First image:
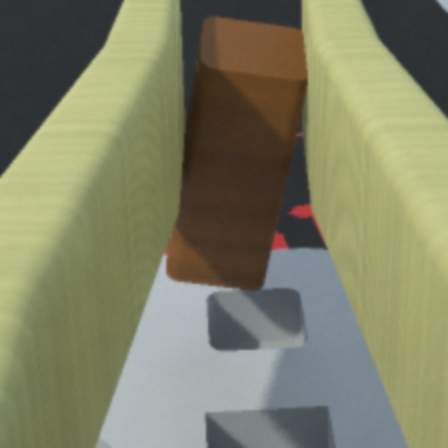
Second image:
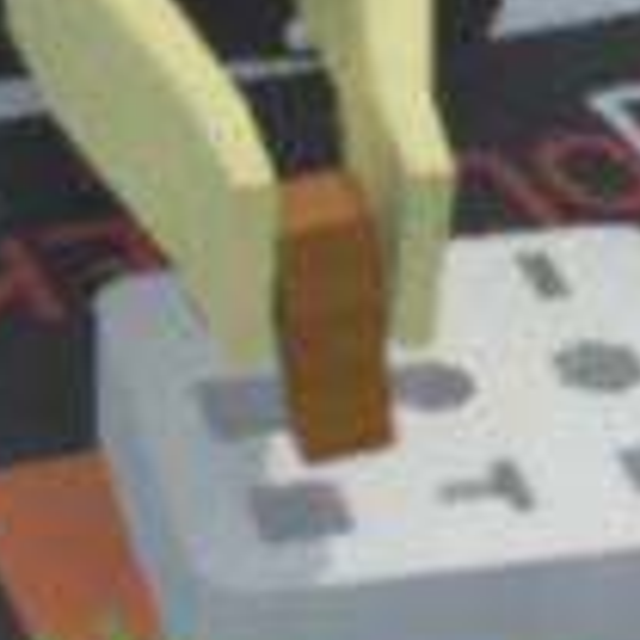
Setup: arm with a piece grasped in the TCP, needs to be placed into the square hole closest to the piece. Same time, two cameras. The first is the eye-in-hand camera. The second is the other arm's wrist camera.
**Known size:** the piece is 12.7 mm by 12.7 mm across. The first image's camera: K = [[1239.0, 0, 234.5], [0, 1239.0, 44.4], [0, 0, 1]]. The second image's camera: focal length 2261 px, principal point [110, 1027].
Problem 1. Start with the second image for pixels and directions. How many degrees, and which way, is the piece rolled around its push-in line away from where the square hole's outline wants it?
3° clockwise.
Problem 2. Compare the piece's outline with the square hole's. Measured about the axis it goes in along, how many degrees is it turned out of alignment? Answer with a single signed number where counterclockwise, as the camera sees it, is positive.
-3 degrees
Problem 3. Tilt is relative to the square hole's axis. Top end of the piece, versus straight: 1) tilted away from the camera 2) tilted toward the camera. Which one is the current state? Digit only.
1
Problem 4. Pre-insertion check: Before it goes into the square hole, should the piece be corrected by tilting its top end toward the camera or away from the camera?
Its top end should be tilted 2° toward the camera.
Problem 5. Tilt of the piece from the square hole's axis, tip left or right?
right
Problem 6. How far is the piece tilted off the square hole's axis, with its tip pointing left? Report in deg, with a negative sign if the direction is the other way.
-11
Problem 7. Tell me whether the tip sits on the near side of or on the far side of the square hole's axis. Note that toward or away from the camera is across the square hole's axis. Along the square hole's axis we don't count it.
far side
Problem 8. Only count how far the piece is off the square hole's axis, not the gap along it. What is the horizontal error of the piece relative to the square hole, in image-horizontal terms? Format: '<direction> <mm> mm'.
right 5 mm
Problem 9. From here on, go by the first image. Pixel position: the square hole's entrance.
[255, 318]
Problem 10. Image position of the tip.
[215, 254]
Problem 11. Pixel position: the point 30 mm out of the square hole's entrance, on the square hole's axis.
[253, 121]
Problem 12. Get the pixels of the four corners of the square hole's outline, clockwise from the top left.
[205, 291], [299, 287], [309, 346], [209, 352]
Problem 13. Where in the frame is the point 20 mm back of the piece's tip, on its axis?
[240, 126]
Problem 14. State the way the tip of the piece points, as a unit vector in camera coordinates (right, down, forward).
[-0.16, 0.86, 0.48]
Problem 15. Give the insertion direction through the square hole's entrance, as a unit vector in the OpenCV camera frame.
[0.02, 0.91, 0.42]
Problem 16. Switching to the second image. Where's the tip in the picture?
[342, 433]
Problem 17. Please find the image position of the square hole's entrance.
[299, 510]
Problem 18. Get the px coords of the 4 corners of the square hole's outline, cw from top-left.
[239, 488], [334, 476], [360, 533], [262, 545]
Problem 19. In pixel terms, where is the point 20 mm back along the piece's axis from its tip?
[323, 289]
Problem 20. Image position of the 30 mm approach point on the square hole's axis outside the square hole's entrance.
[313, 302]
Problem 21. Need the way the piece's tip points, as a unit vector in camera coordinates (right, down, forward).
[0.19, 0.69, 0.70]
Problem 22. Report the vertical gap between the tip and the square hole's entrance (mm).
11 mm
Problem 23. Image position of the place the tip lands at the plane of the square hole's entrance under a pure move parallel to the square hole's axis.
[336, 504]
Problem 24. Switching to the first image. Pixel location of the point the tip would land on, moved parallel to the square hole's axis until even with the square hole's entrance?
[217, 321]
